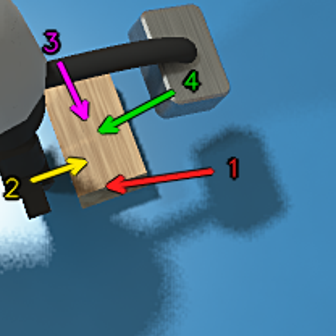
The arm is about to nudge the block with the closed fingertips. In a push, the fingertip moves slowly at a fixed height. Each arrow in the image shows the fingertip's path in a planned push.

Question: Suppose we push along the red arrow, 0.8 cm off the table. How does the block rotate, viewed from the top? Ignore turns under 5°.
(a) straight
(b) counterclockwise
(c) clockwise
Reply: c
